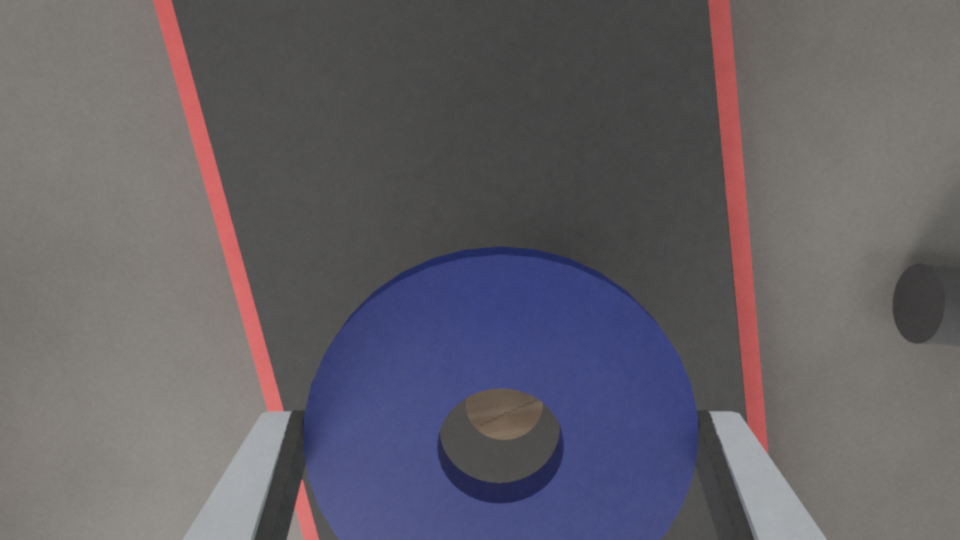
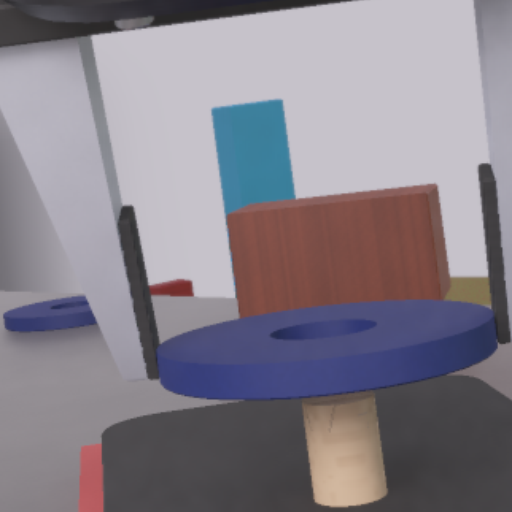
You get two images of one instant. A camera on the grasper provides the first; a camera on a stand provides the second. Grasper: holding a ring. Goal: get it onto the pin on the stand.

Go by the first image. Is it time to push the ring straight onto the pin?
Yes. It's lined up and straight, so guide it straight on.

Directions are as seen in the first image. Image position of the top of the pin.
[504, 405]

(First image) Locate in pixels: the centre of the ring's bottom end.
[499, 429]

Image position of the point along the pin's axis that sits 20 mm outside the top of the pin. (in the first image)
[509, 481]

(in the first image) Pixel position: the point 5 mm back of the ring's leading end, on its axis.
[500, 447]

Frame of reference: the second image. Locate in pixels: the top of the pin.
[337, 397]

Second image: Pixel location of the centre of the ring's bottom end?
[327, 362]

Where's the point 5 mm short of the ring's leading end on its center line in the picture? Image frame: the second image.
[323, 329]

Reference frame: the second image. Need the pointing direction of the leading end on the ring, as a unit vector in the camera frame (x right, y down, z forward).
[0.12, 0.99, -0.03]

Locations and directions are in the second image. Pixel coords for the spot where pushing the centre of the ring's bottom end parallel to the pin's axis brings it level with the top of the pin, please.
[332, 398]

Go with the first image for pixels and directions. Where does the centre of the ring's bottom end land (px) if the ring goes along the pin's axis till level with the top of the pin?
[498, 410]
